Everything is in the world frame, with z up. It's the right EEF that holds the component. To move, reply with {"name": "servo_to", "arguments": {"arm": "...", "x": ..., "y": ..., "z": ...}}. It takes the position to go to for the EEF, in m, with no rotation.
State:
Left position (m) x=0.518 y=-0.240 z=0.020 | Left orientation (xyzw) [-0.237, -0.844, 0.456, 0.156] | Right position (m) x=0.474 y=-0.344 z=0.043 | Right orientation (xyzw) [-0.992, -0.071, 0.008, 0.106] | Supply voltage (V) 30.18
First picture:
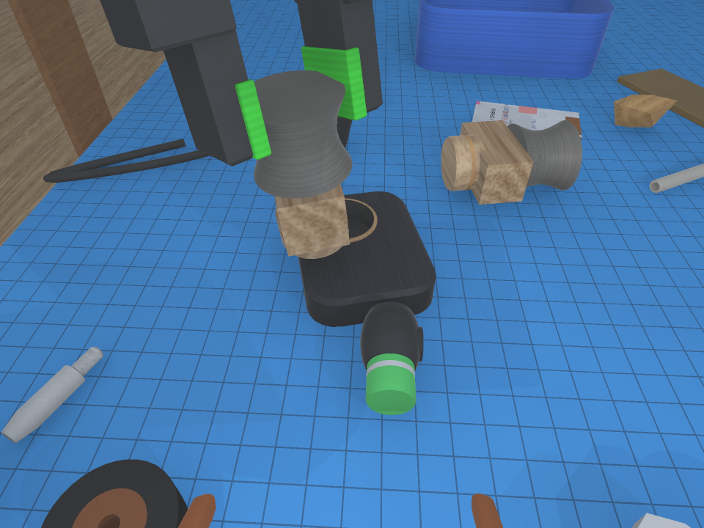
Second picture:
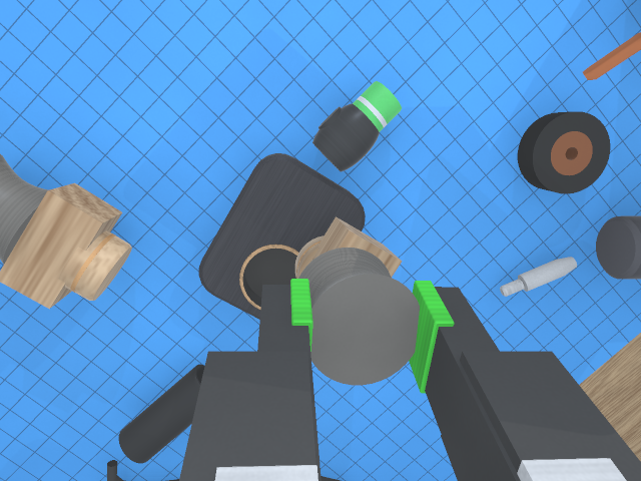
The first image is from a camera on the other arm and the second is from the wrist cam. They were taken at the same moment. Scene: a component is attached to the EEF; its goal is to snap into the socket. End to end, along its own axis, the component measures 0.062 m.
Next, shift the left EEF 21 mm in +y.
{"name": "servo_to", "arguments": {"arm": "left", "x": 0.518, "y": -0.219, "z": 0.020}}
